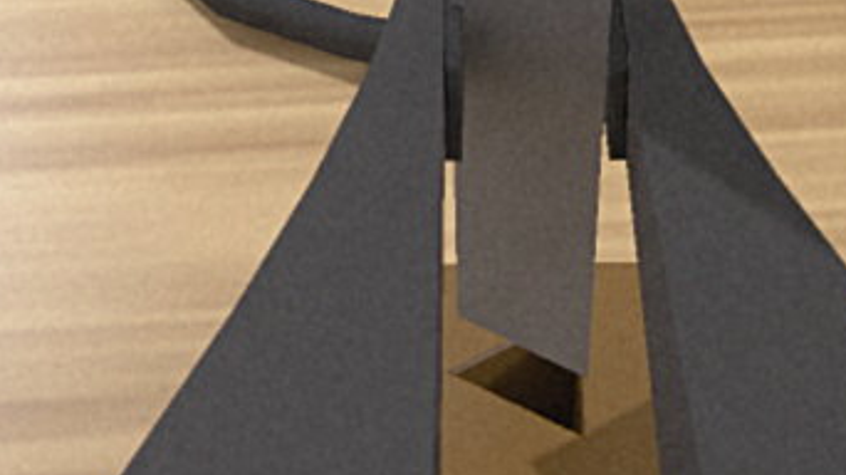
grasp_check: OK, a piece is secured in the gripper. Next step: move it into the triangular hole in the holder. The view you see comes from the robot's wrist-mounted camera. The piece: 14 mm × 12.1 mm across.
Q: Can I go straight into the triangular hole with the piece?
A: Yes. It's lined up and straight, so guide it straight in.

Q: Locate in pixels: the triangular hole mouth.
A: [539, 371]

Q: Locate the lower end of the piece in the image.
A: [542, 317]

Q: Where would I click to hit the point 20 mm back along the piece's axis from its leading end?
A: [546, 186]

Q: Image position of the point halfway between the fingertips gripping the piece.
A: [529, 1]

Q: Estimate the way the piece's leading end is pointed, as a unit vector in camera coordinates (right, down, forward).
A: [0.03, 0.67, 0.74]

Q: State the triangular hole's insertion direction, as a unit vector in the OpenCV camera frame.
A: [0.03, 0.67, 0.74]

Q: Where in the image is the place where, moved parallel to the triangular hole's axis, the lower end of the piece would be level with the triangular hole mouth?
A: [540, 372]
